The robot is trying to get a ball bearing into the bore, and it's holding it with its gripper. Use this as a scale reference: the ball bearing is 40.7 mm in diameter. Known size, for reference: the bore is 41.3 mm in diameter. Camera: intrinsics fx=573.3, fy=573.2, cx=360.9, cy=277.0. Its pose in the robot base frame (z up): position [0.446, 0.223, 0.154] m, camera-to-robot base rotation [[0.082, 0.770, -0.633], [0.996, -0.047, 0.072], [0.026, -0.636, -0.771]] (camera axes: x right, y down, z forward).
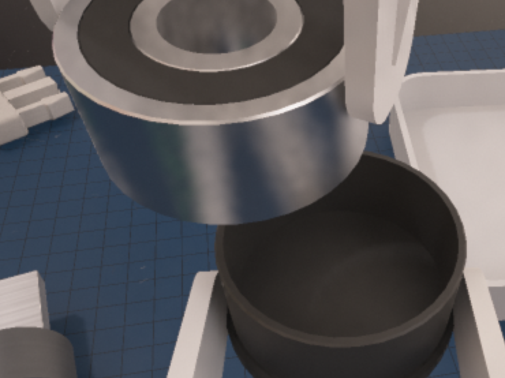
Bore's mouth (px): (341, 234)
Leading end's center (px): (236, 123)
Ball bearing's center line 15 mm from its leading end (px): (220, 33)
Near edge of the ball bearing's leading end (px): (237, 223)
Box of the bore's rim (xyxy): [223, 152, 458, 337]
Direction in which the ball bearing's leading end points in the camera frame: [-0.04, 0.57, 0.82]
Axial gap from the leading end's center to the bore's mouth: 19 mm
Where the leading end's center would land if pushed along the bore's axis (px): (251, 206)
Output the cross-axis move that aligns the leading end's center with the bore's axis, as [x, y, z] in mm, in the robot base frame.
[7.3, 16.0, -0.7]
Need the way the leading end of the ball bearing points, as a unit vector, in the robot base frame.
[-0.08, 0.00, -1.00]
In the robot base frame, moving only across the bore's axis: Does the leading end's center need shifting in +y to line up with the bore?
Yes
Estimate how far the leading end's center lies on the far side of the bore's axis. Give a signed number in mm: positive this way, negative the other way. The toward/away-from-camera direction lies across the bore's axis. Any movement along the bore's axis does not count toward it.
8
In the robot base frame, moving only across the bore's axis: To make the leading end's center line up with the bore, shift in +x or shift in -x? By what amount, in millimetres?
+x, 7 mm
